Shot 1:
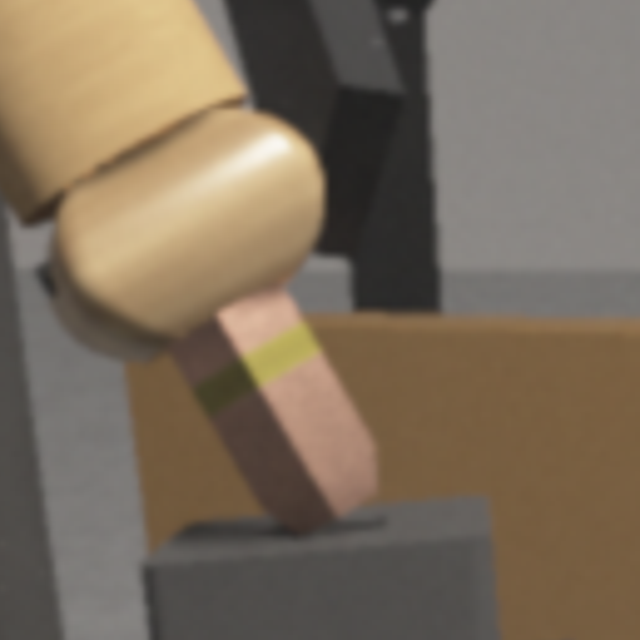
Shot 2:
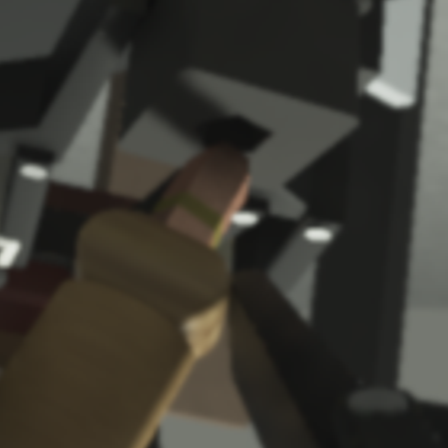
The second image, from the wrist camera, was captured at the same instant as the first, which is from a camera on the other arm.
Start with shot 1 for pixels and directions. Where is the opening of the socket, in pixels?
(325, 527)
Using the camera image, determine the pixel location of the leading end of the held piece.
(340, 512)
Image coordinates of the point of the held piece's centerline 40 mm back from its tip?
(68, 49)
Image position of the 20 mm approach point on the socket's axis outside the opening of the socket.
(299, 271)
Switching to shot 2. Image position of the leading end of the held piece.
(229, 159)
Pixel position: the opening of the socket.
(232, 135)
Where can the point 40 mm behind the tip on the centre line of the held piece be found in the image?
(89, 382)
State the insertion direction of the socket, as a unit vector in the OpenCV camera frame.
[0.12, -0.91, 0.41]
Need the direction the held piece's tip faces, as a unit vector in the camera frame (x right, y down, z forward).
[0.50, -0.72, 0.48]
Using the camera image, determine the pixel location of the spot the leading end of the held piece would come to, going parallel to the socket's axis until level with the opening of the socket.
(230, 149)
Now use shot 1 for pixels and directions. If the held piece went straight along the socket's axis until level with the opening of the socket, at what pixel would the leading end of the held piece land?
(342, 532)
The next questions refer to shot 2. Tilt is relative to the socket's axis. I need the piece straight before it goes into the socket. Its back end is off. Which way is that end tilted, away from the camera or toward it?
Toward the camera.
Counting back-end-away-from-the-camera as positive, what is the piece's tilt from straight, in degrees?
-10.9 degrees
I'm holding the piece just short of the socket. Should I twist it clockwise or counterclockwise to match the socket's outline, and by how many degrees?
Clockwise, 21.0 degrees.
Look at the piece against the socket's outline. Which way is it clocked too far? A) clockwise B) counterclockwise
B
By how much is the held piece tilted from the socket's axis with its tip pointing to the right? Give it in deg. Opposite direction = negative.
22.4
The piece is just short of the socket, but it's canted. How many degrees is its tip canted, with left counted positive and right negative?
-22.4°
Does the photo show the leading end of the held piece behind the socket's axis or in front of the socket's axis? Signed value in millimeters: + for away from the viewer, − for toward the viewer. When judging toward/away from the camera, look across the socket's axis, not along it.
4.2
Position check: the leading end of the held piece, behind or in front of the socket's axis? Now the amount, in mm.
Behind, 4.2 mm
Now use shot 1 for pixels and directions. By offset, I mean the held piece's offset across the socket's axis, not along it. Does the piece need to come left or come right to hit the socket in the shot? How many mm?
Left, 1.3 mm
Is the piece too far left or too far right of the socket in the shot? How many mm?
Right, 1.3 mm
